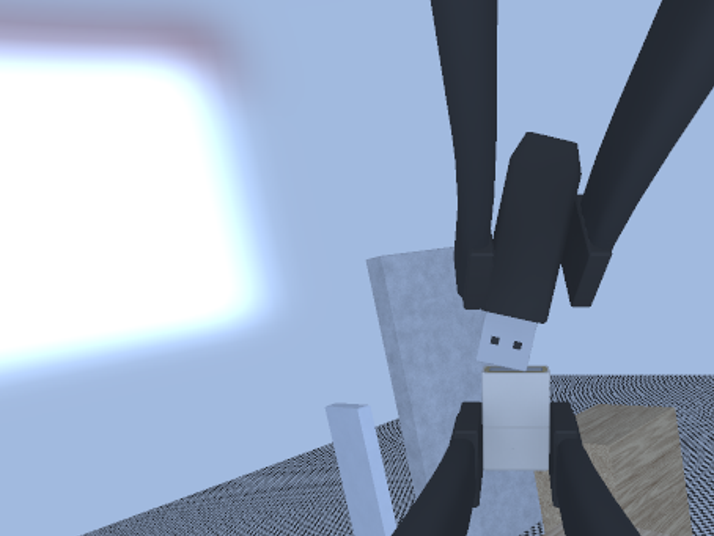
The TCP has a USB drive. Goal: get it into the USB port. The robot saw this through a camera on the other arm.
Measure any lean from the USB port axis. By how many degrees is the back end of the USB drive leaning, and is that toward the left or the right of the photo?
13°, toward the right.
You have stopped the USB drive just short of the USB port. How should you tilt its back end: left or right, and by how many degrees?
Left, 13°
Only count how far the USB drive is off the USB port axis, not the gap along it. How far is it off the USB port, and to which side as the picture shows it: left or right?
4 mm to the left
